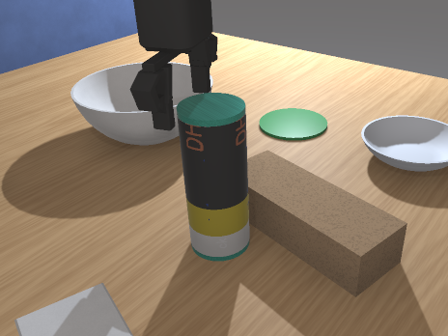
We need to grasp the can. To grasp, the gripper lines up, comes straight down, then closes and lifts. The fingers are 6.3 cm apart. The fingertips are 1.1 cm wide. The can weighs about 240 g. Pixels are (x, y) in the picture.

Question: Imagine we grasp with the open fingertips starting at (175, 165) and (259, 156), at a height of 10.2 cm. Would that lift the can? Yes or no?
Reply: No
